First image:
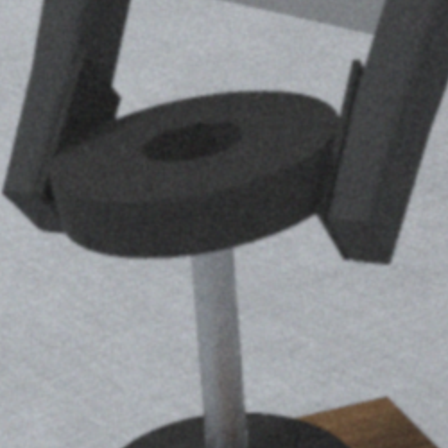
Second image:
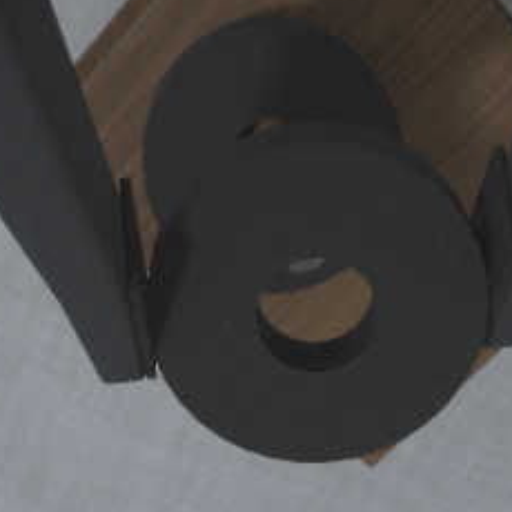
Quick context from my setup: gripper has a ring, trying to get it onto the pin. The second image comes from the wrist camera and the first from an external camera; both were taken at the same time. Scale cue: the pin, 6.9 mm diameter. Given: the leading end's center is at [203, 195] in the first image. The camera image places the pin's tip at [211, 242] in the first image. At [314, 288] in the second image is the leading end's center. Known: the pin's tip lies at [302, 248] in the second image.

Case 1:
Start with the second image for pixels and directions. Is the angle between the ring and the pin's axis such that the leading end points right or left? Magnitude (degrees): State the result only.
6° right
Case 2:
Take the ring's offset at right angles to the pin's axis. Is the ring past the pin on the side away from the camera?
Yes
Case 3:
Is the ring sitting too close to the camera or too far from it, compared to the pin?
Too far
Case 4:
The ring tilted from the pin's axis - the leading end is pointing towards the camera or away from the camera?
towards
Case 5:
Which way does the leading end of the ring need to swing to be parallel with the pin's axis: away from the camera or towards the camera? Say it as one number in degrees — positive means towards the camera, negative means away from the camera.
-2
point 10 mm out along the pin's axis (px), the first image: [206, 181]
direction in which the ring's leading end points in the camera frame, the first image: [0.19, 0.90, 0.38]
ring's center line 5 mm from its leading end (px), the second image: [315, 304]
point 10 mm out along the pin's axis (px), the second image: [310, 273]
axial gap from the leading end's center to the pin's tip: 8.7 mm
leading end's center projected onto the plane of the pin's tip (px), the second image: [307, 266]
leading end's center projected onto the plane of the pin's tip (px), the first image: [207, 248]
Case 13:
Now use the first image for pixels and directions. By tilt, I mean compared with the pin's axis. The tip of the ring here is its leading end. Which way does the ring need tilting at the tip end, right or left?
Left
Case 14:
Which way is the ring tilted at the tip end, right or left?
Right
